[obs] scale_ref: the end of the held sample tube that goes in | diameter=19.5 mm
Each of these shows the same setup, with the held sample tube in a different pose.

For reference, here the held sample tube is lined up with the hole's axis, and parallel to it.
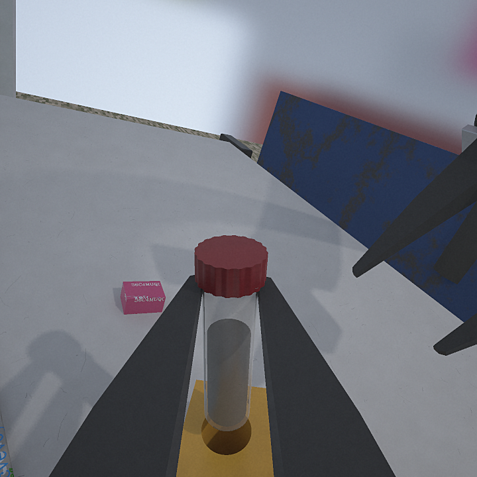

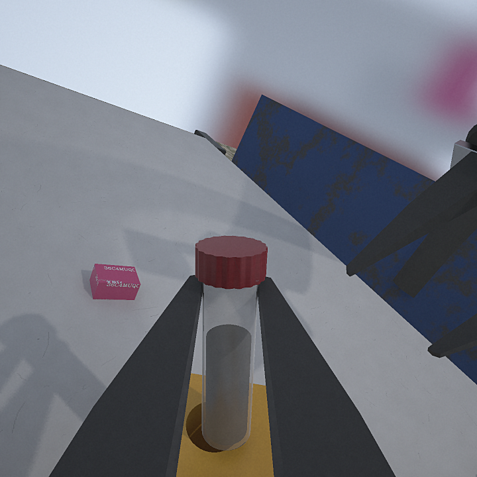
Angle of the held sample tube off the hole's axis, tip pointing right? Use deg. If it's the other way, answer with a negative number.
9.0

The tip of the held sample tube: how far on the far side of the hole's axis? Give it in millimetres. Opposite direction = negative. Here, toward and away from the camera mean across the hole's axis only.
-3
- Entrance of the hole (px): (213, 425)
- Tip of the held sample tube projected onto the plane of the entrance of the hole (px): (225, 434)
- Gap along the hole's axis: 2 mm
